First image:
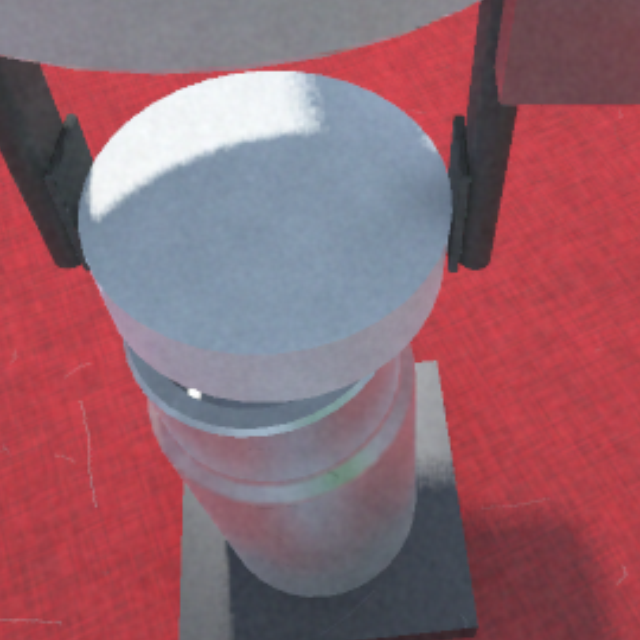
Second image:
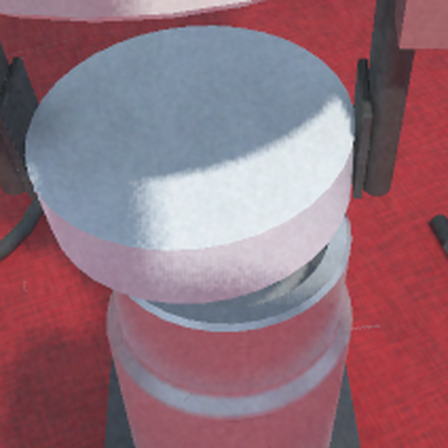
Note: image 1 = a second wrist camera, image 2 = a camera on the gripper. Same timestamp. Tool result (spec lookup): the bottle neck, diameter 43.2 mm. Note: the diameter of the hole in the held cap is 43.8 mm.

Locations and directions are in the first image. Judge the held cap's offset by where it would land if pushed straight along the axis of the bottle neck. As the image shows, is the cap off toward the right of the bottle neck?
Yes
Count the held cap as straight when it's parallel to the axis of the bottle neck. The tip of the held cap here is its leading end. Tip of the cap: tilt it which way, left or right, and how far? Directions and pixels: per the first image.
4° to the right
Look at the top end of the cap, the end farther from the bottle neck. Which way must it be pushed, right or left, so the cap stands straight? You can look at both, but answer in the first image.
Left
